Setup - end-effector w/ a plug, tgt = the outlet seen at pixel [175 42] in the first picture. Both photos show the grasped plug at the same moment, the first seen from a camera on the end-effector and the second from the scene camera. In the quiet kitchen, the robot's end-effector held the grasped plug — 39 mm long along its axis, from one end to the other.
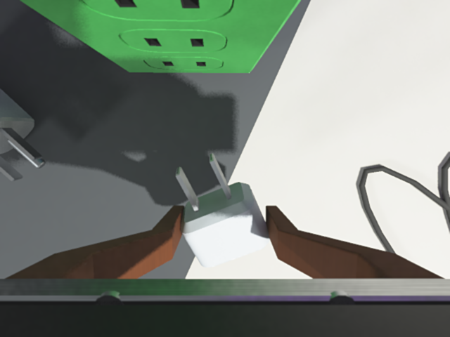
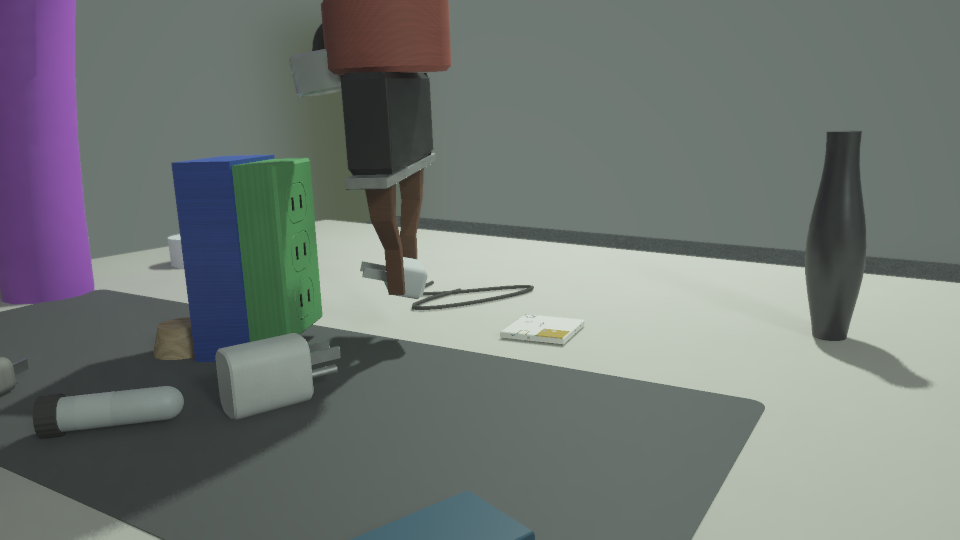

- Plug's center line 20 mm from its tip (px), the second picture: (393, 274)
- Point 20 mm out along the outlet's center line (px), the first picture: (176, 112)
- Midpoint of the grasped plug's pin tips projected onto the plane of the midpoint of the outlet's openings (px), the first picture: (192, 53)
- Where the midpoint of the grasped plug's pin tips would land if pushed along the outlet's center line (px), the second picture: (305, 269)
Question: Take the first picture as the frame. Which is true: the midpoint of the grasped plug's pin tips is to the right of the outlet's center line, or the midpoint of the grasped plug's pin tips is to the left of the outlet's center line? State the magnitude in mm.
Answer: Right, 5.3 mm
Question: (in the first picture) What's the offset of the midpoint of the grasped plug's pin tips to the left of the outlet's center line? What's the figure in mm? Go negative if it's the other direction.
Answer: -5.3
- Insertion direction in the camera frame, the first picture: [0.00, -0.99, -0.14]
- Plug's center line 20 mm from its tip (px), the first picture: (217, 208)
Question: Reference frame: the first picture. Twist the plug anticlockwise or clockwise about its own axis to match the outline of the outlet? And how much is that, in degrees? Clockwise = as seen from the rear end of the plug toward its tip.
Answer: Clockwise, 2°
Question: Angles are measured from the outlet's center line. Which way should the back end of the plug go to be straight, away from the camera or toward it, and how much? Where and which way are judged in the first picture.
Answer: Toward the camera, 15 degrees.
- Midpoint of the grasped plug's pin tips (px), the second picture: (362, 269)
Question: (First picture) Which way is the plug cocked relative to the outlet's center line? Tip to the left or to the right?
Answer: Left
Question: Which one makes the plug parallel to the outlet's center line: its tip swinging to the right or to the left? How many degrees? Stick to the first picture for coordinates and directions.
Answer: Right, 25°
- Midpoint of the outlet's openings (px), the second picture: (301, 251)
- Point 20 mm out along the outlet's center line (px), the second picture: (332, 250)
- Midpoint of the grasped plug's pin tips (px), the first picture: (194, 163)
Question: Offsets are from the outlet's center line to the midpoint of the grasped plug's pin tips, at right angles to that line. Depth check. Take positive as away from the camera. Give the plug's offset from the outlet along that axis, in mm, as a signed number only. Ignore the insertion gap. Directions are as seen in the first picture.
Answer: +12.0
